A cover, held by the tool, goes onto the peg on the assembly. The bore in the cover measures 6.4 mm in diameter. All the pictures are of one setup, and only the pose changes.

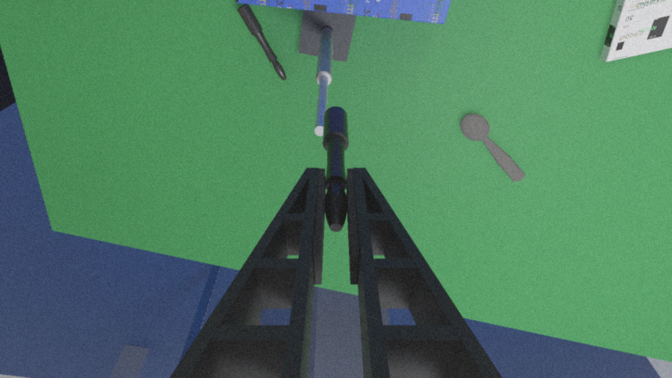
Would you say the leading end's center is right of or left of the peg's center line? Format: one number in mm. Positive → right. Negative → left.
+7.4
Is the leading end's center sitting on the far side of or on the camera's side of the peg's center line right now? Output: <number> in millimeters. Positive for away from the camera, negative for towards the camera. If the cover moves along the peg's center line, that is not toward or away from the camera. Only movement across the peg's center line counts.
-9.5
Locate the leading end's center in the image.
[335, 116]

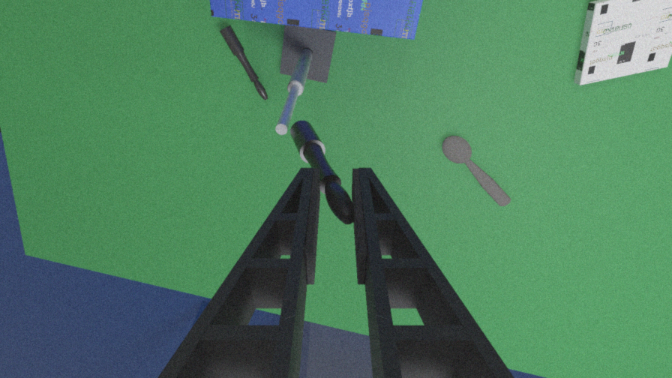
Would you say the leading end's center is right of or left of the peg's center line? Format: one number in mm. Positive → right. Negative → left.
+9.7
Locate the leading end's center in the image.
[301, 131]

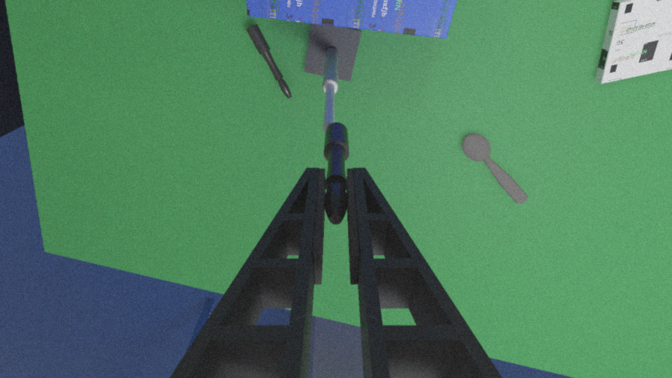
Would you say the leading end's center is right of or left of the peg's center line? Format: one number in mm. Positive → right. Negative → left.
+4.2
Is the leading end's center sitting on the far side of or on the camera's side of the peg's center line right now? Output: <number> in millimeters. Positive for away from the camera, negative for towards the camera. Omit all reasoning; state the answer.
+1.2
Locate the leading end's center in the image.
[336, 132]

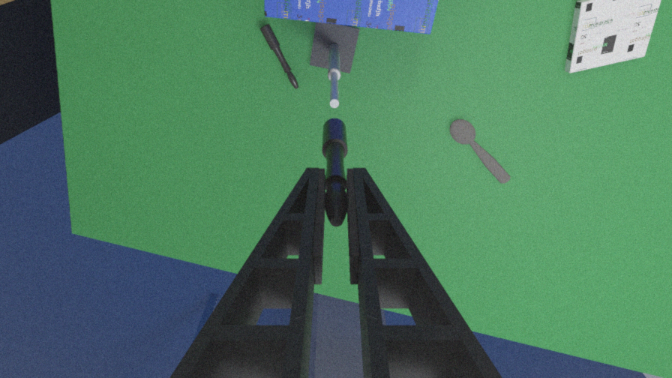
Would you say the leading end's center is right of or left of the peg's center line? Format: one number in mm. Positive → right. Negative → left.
-0.1
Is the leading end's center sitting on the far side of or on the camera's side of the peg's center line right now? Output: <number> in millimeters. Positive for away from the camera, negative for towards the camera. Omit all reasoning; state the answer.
-6.8
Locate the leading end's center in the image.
[334, 128]

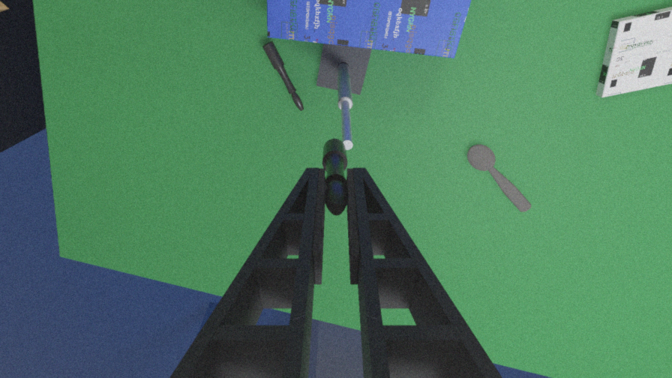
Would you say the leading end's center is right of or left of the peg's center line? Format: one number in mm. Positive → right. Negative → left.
-7.0
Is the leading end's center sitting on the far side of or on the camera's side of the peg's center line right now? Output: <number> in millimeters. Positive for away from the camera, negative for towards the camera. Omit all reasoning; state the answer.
-3.4
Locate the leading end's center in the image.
[334, 149]

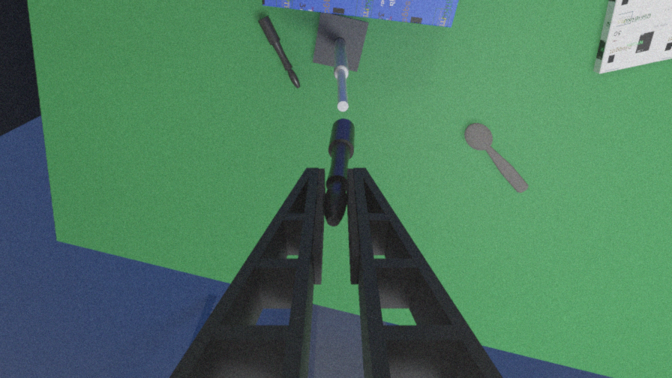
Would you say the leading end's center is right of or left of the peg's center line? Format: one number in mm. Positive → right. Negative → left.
-0.3
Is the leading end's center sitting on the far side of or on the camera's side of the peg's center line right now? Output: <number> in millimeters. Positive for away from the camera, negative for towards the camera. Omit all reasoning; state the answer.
+4.0
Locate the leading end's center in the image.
[343, 129]

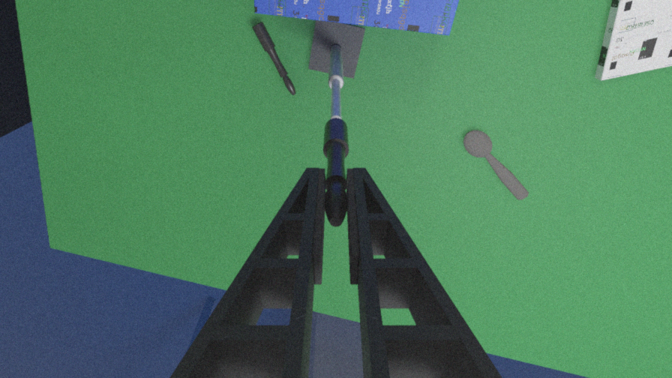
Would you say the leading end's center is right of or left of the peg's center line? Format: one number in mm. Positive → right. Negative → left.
0.0
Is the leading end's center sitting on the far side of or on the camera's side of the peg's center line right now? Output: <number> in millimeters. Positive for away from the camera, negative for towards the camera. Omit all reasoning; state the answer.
0.0
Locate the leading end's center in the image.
[336, 128]

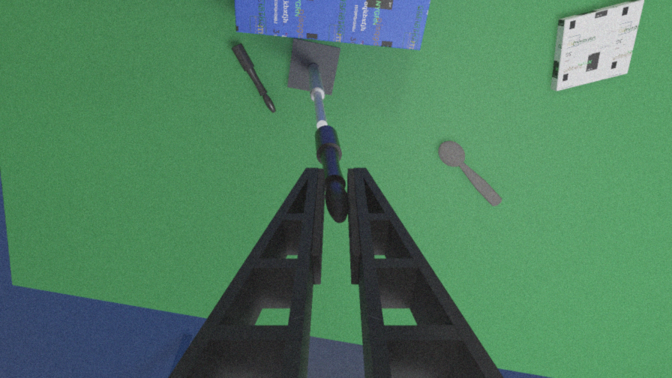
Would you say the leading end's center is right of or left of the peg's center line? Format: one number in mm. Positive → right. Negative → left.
+1.1
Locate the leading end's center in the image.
[326, 135]
